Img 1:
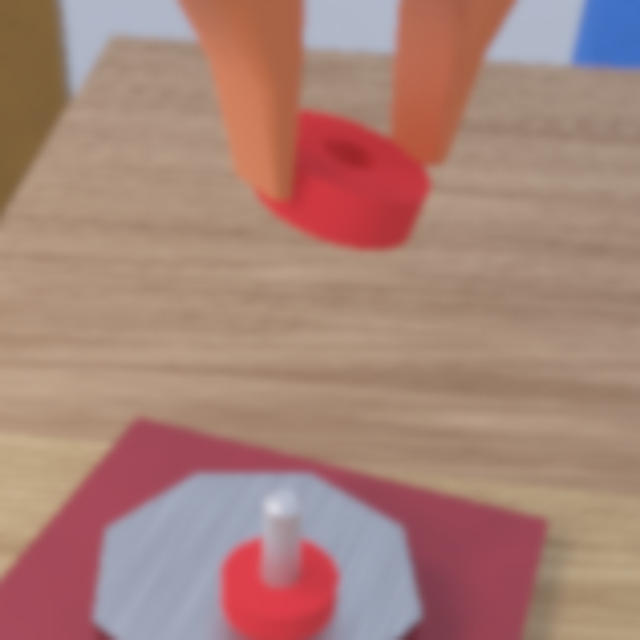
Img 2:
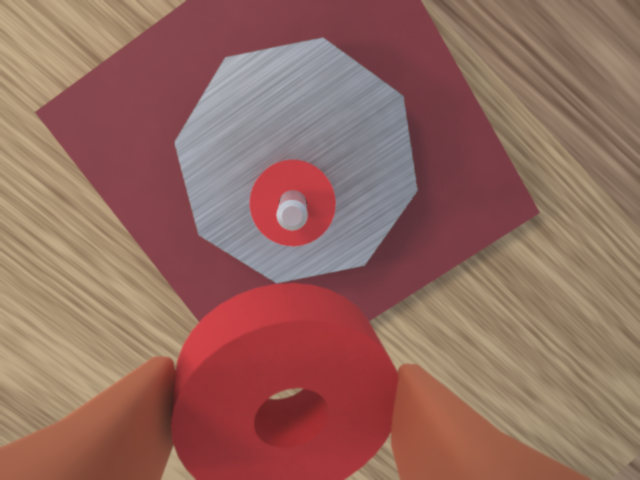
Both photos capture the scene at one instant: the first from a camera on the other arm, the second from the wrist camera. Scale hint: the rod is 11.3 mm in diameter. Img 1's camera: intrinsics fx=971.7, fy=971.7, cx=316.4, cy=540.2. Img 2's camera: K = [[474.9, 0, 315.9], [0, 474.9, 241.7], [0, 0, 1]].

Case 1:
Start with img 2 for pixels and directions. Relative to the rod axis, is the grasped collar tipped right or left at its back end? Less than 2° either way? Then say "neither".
right

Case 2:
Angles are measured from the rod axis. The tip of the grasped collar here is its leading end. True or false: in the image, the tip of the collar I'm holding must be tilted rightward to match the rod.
True

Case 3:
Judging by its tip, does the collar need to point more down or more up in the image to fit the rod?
down

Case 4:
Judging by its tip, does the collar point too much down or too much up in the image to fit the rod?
up

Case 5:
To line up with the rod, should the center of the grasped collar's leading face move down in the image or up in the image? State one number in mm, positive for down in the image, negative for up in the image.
-13

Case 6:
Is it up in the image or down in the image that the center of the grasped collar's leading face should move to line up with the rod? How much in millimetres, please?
13 mm up
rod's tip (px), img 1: [283, 497]
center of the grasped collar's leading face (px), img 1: [332, 203]
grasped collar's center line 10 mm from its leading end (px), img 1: [347, 160]
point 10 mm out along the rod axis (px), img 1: [285, 470]
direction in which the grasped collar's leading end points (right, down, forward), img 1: [-0.32, 0.67, 0.67]
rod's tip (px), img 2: [292, 216]
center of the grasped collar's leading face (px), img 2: [281, 372]
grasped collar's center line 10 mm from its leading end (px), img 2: [290, 412]
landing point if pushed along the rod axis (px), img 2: [289, 251]
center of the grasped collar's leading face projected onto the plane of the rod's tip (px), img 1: [308, 524]
